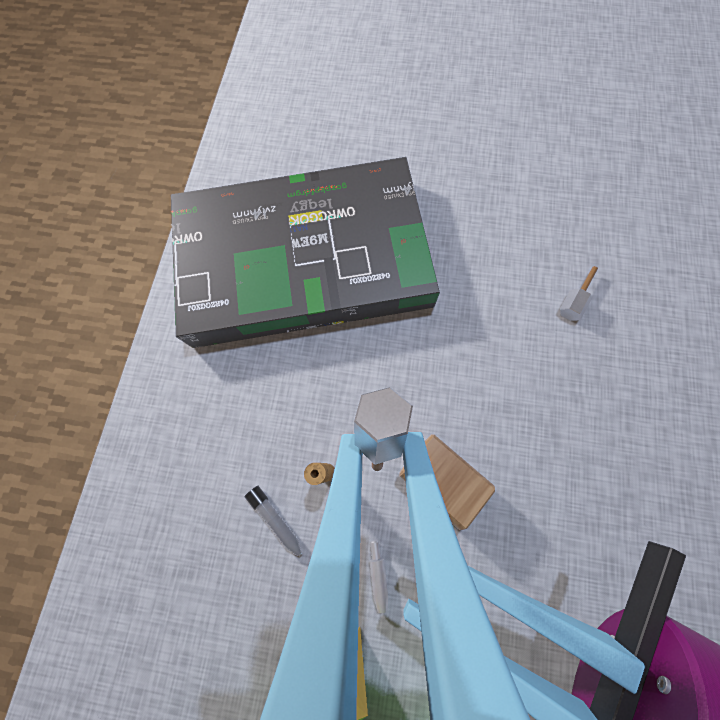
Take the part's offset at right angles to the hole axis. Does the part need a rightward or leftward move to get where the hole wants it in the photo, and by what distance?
Leftward, 33 mm

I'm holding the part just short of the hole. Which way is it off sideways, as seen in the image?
Right.

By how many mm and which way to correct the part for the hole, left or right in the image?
33 mm left

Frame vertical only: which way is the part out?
Toward the top

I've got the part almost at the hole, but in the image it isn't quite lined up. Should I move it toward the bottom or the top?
bottom

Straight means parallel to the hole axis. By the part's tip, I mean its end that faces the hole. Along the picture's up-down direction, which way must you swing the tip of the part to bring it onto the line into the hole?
Upward

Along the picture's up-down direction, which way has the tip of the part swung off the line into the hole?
Downward

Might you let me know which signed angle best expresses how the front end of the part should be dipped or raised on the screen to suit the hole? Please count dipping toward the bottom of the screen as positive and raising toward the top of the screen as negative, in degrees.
-17°

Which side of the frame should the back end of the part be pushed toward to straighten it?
Left

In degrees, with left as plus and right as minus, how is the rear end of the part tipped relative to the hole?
-2°
